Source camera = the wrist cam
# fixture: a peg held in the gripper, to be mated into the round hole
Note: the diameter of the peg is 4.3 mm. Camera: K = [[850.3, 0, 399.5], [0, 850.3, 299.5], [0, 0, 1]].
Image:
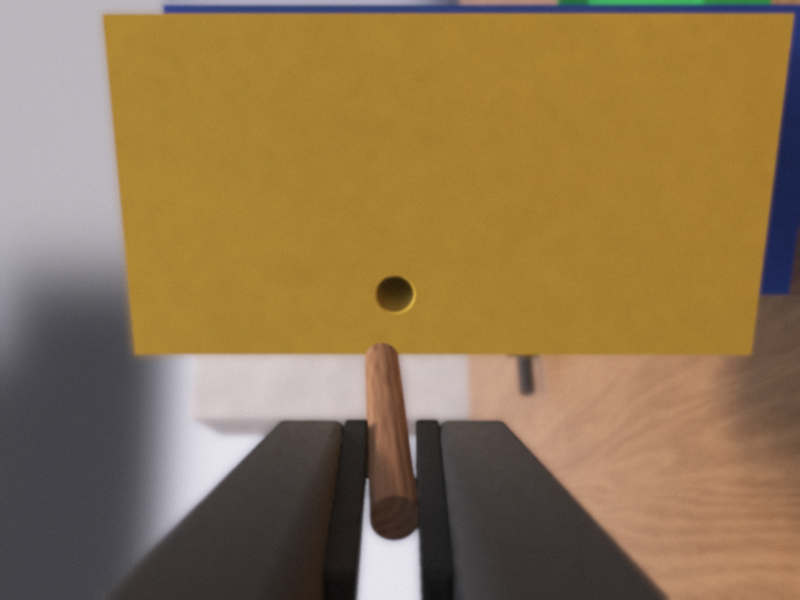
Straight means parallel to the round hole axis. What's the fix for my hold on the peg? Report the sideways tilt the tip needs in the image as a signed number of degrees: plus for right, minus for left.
3°
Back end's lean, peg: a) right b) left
a
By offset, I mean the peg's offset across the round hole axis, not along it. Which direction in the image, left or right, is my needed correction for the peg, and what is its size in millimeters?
Right, 1.4 mm
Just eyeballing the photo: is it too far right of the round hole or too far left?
It's too far left.
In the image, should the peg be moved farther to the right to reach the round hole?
Yes
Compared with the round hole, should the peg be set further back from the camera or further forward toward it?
Further forward
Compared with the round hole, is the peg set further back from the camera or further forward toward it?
Further back
